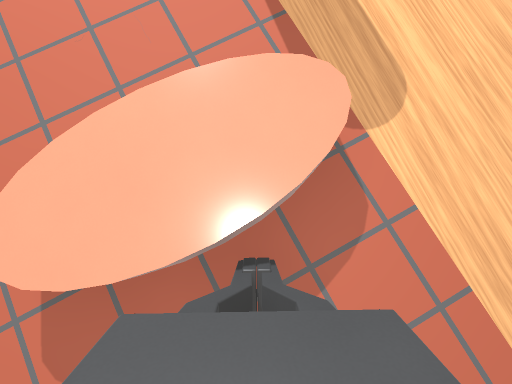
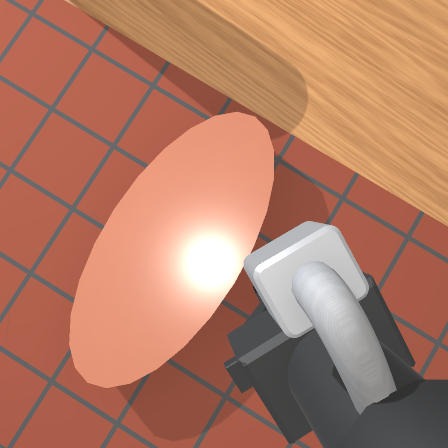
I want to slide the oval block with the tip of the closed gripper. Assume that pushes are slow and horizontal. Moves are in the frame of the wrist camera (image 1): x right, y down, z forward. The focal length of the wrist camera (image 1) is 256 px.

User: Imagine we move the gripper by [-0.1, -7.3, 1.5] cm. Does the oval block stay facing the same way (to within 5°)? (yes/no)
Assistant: no

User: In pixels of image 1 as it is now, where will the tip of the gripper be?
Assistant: [254, 148]

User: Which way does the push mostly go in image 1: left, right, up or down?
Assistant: up
